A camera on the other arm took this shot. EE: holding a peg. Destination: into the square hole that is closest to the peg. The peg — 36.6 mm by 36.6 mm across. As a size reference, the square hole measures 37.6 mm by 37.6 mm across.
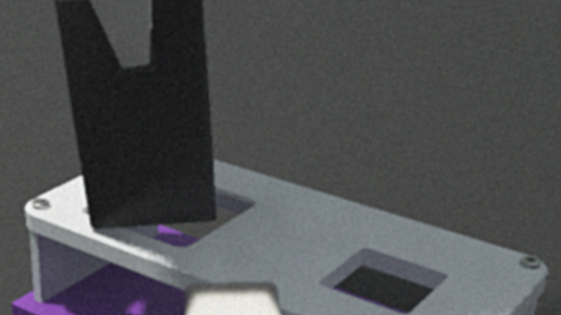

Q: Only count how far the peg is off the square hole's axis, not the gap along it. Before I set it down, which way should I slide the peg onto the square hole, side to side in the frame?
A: Right

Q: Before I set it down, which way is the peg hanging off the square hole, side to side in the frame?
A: Left

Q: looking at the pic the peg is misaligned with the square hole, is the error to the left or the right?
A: to the left

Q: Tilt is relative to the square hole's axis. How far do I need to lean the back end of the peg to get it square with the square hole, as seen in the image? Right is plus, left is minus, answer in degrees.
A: 5°

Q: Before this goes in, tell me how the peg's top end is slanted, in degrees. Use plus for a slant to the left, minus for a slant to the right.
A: +5°

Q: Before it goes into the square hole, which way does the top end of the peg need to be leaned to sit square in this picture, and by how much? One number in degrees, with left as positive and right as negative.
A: -5°

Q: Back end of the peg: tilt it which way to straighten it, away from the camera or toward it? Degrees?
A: Away from the camera, 8°
